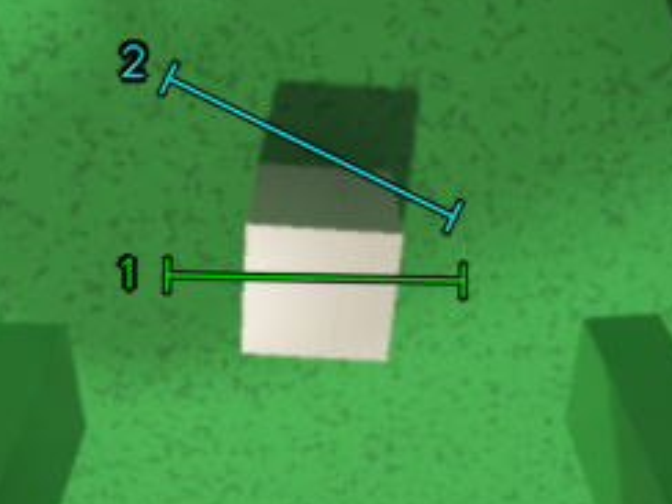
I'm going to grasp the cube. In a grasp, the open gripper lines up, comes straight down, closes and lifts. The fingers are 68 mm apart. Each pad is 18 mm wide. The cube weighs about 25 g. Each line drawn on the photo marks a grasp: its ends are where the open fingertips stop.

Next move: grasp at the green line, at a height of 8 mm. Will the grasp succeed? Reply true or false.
true
